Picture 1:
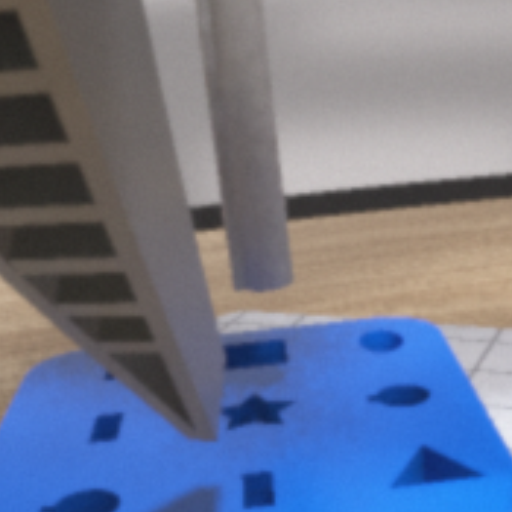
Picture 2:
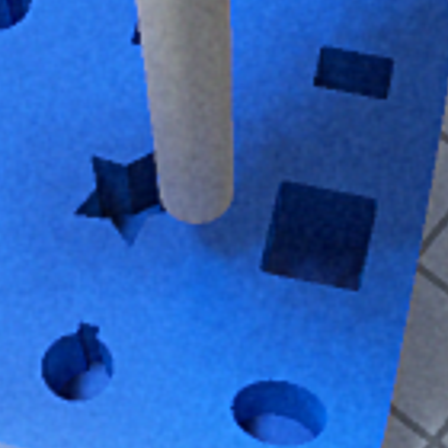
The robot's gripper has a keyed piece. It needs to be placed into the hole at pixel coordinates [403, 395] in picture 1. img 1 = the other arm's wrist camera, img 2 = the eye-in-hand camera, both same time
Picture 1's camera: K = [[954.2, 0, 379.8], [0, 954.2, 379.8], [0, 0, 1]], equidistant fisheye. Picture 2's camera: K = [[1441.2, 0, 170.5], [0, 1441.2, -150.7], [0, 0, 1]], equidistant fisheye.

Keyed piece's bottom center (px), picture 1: (268, 283)
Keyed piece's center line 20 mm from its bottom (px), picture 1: (253, 169)
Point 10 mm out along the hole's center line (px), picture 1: (400, 340)
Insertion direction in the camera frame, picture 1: [0.06, 0.92, 0.40]
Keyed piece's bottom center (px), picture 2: (196, 189)
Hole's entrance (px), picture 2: (77, 367)
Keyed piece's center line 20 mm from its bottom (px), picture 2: (191, 114)
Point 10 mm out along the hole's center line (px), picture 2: (70, 345)
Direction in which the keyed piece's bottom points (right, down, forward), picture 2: [0.04, 0.61, 0.79]
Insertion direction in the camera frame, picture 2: [0.03, 0.59, 0.81]
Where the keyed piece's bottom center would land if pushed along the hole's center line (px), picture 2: (198, 242)
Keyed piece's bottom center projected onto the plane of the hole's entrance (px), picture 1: (278, 382)
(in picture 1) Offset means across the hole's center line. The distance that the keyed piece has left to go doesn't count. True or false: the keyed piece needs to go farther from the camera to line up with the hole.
False
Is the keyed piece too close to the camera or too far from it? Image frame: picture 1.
Too far
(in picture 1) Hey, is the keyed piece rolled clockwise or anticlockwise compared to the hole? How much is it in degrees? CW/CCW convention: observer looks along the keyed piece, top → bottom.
Anticlockwise, 14°
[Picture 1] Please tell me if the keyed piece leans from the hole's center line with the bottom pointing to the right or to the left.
Right
